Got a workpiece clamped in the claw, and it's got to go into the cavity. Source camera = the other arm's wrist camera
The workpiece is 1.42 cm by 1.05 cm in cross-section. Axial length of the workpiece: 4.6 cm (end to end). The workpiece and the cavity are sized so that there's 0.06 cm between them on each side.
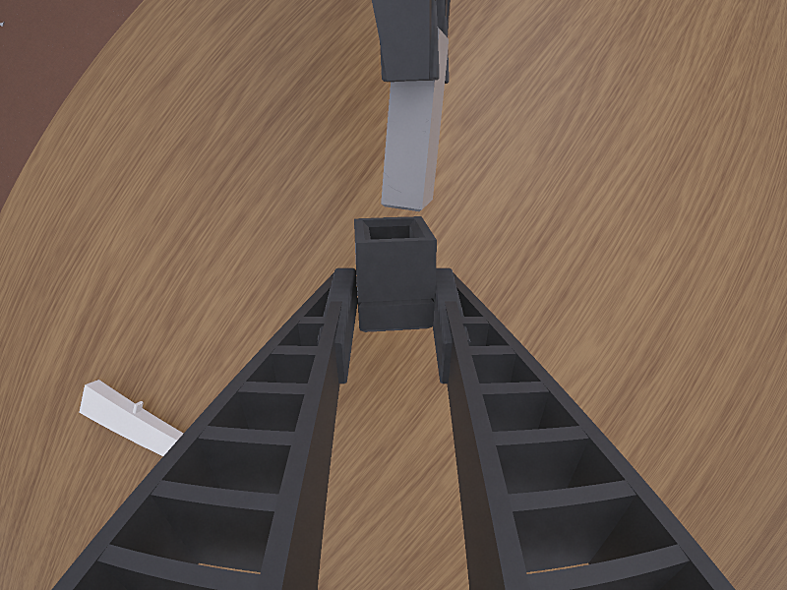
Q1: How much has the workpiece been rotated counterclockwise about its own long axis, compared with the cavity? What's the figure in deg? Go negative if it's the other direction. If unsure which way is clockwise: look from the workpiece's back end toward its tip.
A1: -21.3

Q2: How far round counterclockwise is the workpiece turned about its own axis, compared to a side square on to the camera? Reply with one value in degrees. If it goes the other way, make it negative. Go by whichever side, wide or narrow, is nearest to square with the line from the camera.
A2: -12.7

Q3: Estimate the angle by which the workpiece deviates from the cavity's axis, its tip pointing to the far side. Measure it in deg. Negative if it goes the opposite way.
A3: -0.2

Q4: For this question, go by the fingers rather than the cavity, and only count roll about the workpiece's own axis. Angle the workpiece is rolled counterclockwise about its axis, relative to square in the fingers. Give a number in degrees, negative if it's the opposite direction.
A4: -2.7

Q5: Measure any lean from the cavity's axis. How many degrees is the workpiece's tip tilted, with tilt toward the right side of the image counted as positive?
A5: -5.2°

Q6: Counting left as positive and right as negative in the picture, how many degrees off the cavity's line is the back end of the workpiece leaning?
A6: -5.2°

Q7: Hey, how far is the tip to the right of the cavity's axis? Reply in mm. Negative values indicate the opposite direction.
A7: 4

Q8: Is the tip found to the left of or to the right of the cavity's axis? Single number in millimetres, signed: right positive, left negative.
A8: 4

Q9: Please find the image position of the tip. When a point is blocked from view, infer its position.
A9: (407, 204)

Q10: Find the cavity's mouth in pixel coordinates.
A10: (391, 228)

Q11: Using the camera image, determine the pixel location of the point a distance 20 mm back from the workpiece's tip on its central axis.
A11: (414, 128)

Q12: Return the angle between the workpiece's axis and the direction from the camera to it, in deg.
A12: 77.6 degrees

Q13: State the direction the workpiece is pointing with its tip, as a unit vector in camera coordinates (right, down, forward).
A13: [-0.08, 0.91, 0.41]

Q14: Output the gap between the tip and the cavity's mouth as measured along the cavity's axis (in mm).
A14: 6 mm

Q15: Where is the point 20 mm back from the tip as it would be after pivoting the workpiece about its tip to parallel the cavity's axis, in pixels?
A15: (407, 128)

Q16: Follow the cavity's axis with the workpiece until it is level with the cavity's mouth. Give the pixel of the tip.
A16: (407, 227)
